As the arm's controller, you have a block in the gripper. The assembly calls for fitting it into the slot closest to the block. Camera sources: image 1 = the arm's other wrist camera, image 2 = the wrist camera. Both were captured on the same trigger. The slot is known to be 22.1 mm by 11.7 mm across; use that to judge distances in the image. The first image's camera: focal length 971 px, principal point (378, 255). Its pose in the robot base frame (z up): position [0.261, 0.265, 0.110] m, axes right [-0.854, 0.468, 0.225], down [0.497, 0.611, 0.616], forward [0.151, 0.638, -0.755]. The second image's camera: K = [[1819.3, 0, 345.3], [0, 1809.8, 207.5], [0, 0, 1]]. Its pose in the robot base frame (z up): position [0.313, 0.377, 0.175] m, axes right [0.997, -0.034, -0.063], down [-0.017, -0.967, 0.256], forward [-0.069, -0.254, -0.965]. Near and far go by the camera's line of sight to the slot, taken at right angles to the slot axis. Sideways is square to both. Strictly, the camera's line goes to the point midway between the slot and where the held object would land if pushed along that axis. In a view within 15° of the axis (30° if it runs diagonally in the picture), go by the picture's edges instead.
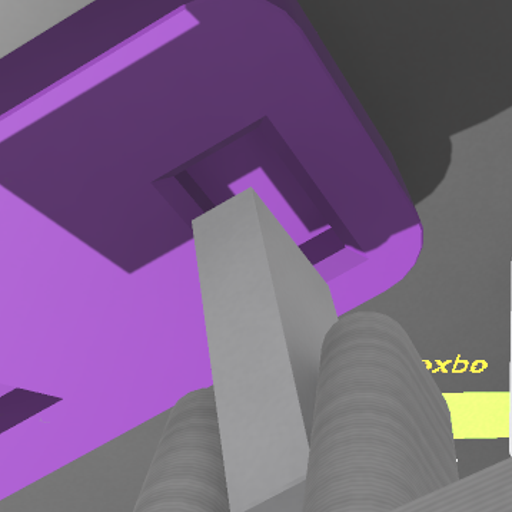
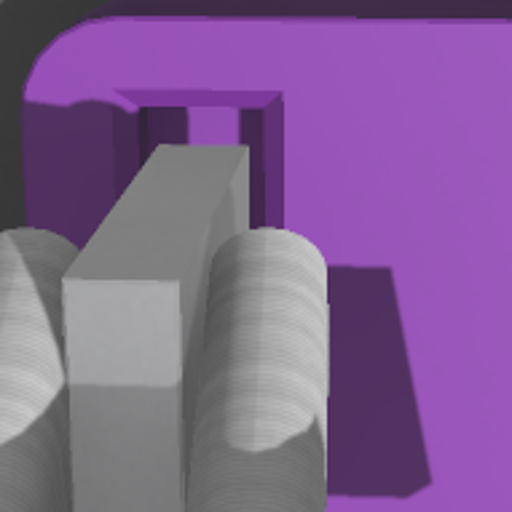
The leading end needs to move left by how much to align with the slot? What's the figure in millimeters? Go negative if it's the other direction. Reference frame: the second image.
1.2
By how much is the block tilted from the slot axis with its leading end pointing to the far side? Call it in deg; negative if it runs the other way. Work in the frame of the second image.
0.0
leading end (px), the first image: (262, 253)
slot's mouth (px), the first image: (266, 223)
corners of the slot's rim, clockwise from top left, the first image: (174, 185), (260, 136), (348, 256), (271, 299)
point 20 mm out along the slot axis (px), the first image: (292, 333)
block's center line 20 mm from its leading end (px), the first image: (288, 372)
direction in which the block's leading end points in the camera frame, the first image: [-0.22, -0.62, 0.76]
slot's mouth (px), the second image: (200, 228)
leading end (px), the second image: (206, 243)
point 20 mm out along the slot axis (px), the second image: (165, 293)
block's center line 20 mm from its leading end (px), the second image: (171, 313)
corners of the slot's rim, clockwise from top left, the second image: (133, 110), (261, 112), (264, 342), (140, 339)
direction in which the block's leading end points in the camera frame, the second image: [0.06, -0.26, 0.96]
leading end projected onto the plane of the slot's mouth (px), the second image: (213, 228)
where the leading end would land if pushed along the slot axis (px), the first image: (257, 227)
